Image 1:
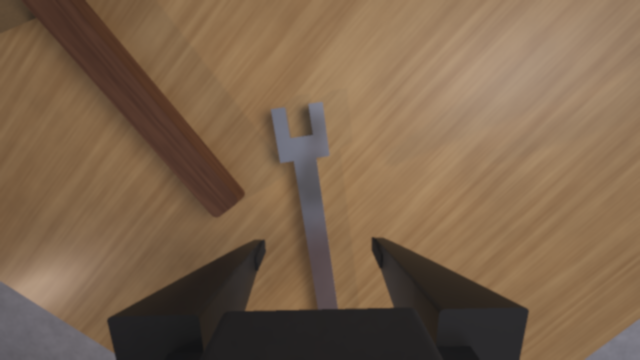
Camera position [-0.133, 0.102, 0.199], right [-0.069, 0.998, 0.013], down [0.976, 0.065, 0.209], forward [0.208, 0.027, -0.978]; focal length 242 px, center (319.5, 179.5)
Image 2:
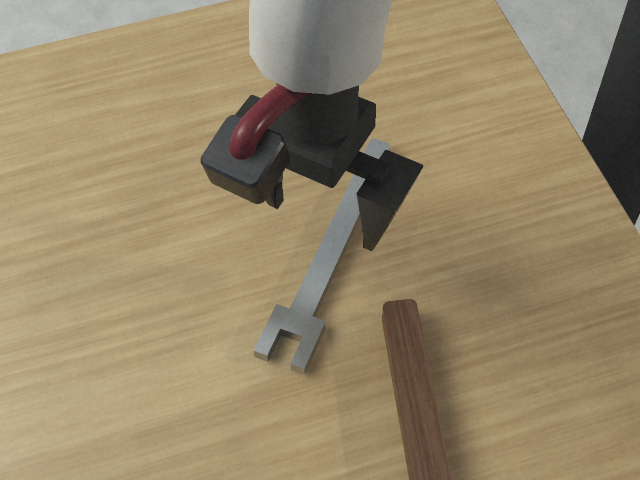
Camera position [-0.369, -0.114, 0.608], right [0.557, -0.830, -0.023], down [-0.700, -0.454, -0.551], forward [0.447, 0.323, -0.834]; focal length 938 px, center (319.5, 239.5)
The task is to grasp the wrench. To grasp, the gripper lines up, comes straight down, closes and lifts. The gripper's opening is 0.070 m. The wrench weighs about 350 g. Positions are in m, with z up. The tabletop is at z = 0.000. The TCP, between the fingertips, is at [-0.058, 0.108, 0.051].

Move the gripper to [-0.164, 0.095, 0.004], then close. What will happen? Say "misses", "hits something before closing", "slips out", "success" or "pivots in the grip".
misses

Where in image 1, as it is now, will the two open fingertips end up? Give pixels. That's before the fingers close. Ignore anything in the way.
[263, 85] and [356, 84]
